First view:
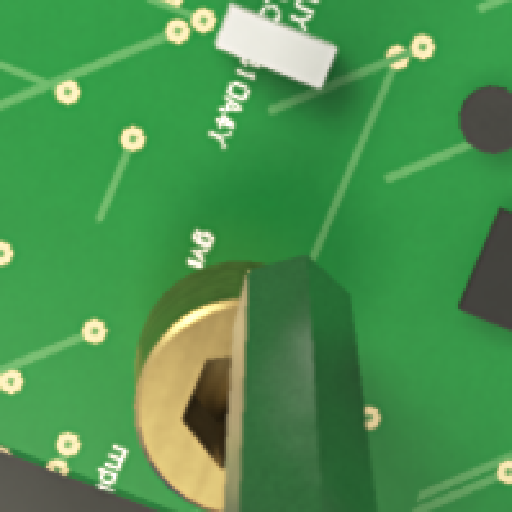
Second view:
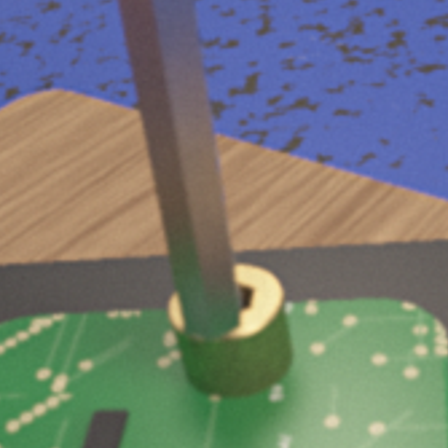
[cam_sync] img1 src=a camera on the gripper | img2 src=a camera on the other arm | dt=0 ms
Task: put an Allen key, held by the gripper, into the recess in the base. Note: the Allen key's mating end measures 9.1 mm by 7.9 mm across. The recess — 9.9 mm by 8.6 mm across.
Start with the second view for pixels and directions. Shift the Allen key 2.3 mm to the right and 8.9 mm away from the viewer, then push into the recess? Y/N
No. Tilt the Allen key's tail end 3° to the left and 4° toward the viewer, pivoting on its tip. Turn it 9° clockwise, as seen from its tail end. Then make that move, and slide it straight in.
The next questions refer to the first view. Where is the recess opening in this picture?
[245, 409]
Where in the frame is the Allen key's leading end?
[291, 309]
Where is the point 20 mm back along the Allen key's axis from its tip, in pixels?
[295, 412]
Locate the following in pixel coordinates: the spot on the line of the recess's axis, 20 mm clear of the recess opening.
[259, 508]
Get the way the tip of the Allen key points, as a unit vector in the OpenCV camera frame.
[-0.01, -0.12, 0.99]
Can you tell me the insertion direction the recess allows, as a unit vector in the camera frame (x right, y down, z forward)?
[-0.07, -0.07, 1.00]
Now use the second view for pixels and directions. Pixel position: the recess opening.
[225, 299]
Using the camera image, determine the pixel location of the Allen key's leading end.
[214, 324]
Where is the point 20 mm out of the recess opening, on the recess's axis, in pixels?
[197, 180]
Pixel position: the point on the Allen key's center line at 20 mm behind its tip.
[190, 192]
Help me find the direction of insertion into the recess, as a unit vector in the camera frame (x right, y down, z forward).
[0.11, 0.74, 0.67]
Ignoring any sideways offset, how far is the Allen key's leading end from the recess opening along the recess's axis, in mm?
3.0 mm
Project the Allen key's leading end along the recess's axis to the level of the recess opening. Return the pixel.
[218, 341]
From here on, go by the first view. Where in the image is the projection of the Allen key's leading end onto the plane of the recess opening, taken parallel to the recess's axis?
[289, 298]
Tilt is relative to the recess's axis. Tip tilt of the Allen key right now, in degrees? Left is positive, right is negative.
-4°
